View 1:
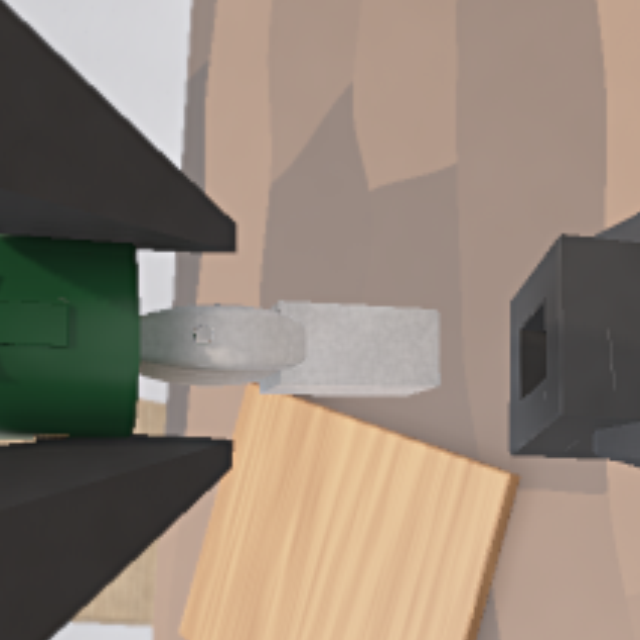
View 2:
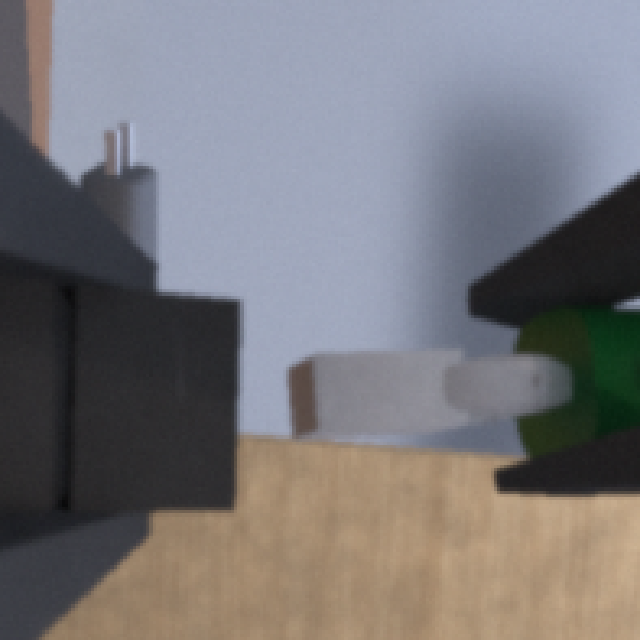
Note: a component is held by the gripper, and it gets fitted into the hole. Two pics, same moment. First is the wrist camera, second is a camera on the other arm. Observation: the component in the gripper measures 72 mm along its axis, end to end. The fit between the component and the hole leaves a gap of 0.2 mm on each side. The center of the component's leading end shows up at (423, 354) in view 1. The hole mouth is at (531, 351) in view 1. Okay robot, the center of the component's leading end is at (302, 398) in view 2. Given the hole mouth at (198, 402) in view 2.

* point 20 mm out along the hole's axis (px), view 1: (357, 338)
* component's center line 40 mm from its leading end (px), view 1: (27, 341)
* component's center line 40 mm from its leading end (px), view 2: (614, 385)
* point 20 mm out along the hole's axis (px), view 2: (371, 409)
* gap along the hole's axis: 12.3 mm
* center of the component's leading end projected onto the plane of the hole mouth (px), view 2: (192, 393)
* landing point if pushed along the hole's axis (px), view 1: (527, 362)
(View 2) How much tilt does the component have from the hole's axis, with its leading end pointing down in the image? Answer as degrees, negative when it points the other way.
4.8
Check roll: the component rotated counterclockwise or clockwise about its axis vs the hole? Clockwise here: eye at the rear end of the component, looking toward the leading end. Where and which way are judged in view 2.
clockwise
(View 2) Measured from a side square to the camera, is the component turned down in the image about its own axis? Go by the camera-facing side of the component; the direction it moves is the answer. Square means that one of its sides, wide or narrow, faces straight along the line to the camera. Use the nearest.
no
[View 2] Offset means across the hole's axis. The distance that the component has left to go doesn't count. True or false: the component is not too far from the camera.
False
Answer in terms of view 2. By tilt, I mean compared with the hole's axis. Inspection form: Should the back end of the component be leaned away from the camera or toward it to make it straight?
The back end should be leaned 9.1° away from the camera.
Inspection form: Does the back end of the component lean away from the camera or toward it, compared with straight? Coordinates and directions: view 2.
The back end leans 9.1° toward the camera.
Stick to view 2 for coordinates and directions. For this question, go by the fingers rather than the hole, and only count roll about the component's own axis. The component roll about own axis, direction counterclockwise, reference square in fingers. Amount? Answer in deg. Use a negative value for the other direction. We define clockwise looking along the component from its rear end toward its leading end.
8.6
